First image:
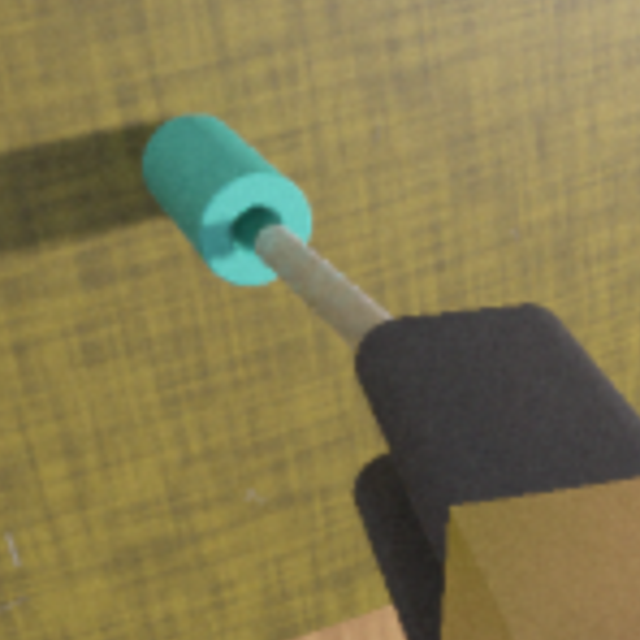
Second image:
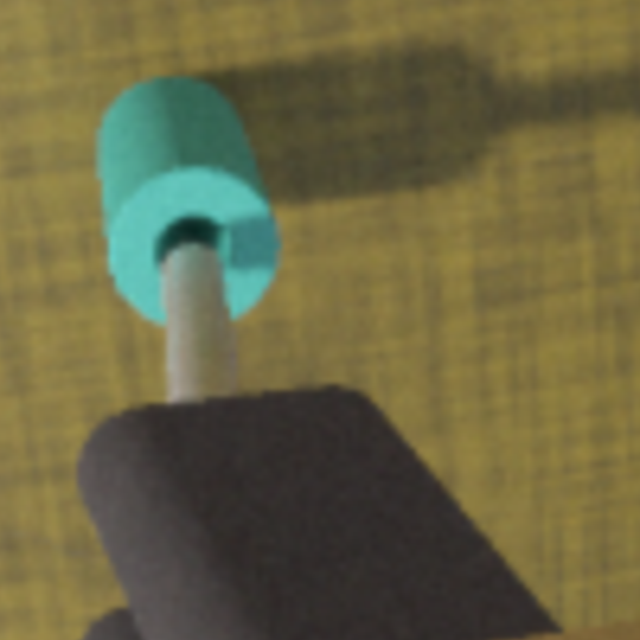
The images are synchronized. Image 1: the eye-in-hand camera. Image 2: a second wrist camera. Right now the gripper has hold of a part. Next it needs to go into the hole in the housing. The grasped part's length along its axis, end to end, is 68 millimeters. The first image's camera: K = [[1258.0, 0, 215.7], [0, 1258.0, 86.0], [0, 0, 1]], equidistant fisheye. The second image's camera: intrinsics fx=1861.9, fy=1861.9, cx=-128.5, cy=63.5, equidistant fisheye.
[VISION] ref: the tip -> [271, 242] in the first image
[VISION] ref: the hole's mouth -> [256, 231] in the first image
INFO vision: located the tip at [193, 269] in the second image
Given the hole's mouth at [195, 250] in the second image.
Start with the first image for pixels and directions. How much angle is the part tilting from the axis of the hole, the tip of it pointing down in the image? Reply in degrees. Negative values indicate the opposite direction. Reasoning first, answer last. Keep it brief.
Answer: Tip at [271, 242]
20 mm back along its center line: [330, 295]
If it were straight, that would be at [323, 297]
The difference has a component of 0.6 px up in the image
At about 7.27 px/mm, that's 0.6 / 7.27 = 0.1 mm
Its rear end leans asin(0.1 / 20) = 0° that way
=> 0

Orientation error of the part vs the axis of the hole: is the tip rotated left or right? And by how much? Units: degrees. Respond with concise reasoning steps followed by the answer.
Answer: Tip at [271, 242]
20 mm back along its center line: [330, 295]
If it were straight, that would be at [323, 297]
The difference has a component of 6.7 px right
At about 7.47 px/mm, that's 6.7 / 7.47 = 0.9 mm
Its rear end leans asin(0.9 / 20) = 3° that way, so its tip points left
=> left, 3°

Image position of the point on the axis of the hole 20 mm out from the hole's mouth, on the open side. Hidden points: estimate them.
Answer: [305, 283]

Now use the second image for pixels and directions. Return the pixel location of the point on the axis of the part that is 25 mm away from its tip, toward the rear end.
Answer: [203, 378]

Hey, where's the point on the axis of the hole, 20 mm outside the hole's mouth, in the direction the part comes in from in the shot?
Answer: [213, 330]

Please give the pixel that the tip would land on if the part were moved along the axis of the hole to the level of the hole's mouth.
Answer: [188, 251]

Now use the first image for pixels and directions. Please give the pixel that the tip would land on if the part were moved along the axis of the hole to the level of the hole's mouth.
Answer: [260, 230]
